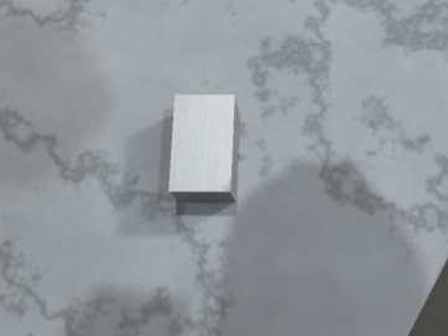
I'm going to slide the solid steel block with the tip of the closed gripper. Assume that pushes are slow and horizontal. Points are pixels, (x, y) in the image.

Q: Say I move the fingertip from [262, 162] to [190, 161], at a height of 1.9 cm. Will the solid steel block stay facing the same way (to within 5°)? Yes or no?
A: No
